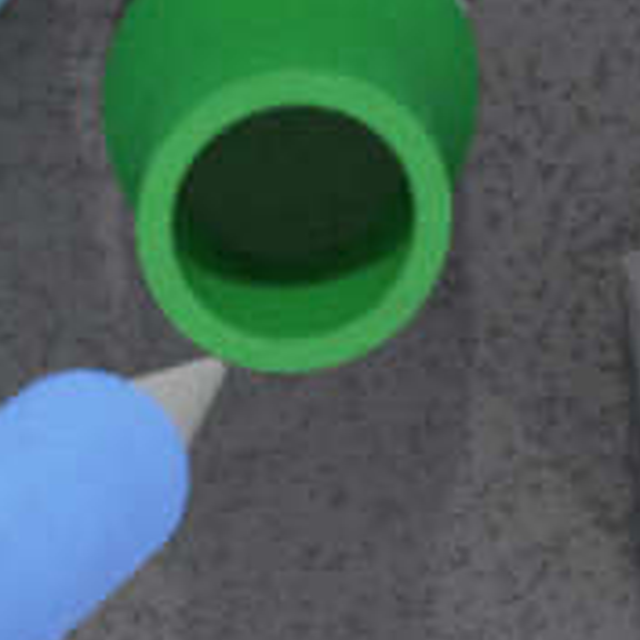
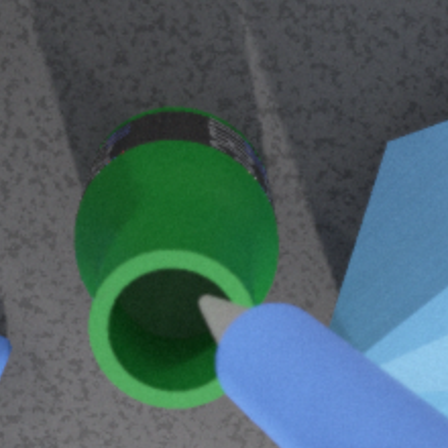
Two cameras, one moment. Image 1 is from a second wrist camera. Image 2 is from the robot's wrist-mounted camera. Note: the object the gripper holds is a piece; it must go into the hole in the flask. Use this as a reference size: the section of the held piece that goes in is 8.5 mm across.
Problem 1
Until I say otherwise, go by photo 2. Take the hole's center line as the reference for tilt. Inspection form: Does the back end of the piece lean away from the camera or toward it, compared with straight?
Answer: The back end leans 2° toward the camera.
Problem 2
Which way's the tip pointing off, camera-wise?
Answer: Away from the camera.
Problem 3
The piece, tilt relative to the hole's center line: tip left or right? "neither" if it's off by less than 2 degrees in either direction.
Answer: left
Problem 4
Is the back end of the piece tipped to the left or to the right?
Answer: right
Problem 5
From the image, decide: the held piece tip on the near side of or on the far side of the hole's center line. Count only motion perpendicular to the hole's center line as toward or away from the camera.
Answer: near side
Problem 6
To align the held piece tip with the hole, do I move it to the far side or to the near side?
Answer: far side
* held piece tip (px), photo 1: x=212, y=370
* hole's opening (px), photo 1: x=292, y=223
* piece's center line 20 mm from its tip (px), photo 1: x=107, y=456
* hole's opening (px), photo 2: x=174, y=330
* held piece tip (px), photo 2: x=206, y=302
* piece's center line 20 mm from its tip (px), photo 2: x=262, y=350
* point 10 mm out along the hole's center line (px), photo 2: x=173, y=356
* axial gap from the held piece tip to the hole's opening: 12.2 mm
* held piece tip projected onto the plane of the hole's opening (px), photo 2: x=205, y=274
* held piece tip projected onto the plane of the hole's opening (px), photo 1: x=215, y=320
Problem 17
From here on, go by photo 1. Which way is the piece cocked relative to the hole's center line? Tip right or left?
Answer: right
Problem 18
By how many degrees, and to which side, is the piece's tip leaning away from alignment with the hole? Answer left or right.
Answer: 17 degrees, right
